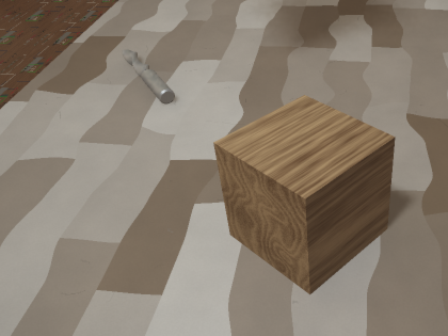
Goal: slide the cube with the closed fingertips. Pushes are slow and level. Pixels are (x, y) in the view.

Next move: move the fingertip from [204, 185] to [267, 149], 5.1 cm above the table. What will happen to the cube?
It slides, and turns clockwise by about 15° (seen from above).
